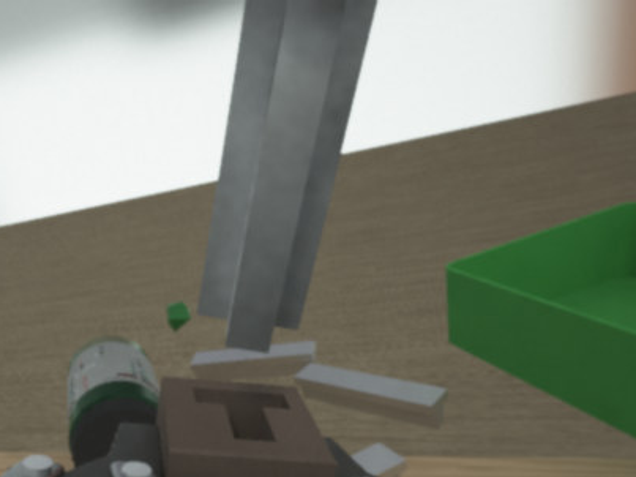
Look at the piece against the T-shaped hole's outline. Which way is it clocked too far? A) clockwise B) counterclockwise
A

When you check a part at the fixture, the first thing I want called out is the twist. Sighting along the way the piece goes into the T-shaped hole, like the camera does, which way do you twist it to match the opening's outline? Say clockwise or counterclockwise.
counterclockwise

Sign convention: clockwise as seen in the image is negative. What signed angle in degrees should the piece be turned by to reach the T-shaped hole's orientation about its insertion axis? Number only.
10

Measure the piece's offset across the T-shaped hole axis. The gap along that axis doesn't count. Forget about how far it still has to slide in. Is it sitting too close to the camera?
Yes

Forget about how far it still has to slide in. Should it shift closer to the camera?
No

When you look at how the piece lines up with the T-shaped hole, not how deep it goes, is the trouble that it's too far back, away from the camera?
No

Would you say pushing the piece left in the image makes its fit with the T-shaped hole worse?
Yes

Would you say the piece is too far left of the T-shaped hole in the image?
Yes
